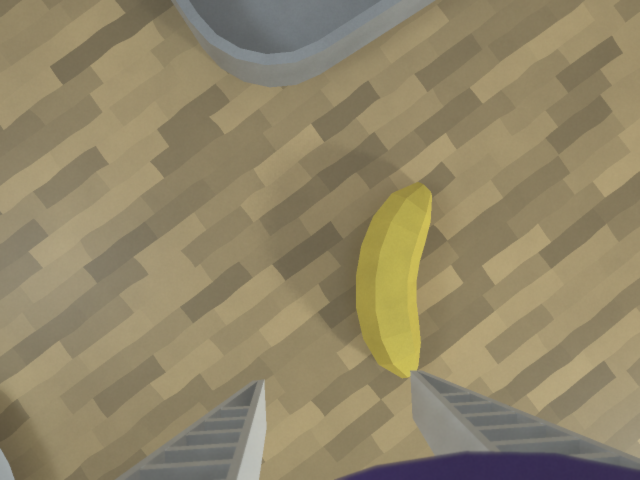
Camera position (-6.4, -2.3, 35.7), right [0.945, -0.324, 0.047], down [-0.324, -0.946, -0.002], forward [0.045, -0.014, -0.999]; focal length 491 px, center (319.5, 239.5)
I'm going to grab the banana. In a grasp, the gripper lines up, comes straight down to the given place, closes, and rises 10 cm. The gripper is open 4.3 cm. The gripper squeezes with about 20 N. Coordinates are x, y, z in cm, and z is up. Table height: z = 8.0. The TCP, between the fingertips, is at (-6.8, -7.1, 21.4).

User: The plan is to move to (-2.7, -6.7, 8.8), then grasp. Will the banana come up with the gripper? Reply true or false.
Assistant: true

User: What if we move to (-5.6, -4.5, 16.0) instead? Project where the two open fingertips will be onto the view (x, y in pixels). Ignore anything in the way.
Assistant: (281, 290) and (387, 284)

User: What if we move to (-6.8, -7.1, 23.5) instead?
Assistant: (259, 432) and (431, 421)

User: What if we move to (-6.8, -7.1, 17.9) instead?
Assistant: (271, 371) and (389, 364)

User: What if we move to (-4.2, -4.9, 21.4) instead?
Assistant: (326, 305) and (470, 297)

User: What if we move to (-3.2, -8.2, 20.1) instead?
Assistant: (385, 386) and (516, 377)

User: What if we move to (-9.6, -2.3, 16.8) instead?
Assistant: (163, 272) and (276, 266)

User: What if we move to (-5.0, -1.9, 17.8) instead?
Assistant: (271, 220) and (388, 215)
